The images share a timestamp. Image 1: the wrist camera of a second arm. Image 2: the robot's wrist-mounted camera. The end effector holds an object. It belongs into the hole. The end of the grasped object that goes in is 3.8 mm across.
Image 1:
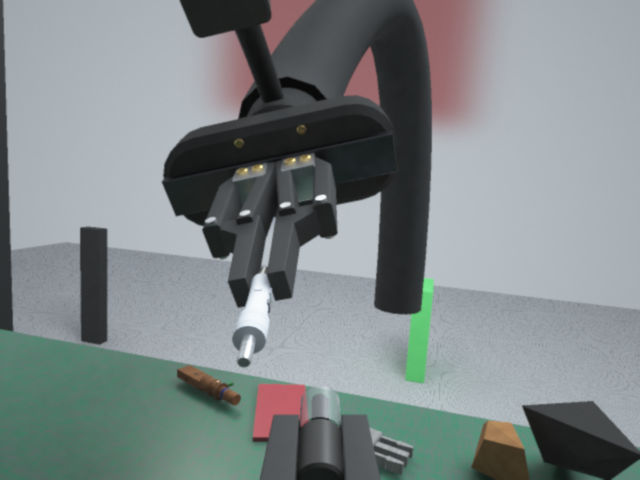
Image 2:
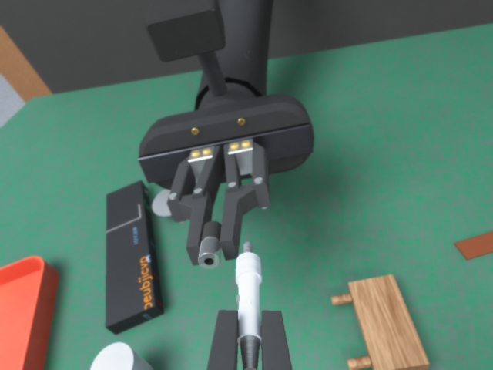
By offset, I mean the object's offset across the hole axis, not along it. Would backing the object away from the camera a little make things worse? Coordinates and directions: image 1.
No
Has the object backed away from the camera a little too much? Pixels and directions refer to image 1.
No
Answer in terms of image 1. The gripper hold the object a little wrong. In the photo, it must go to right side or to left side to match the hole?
Right side
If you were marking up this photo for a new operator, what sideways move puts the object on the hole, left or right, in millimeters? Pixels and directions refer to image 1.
Right, 21 mm
